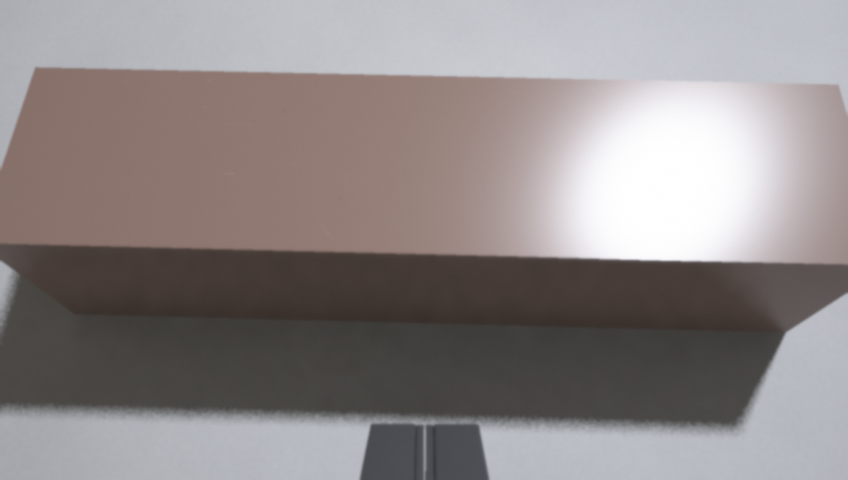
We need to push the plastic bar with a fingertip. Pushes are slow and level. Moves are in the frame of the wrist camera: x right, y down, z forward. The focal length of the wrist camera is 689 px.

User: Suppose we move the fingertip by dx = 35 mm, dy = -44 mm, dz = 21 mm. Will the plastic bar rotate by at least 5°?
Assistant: Yes
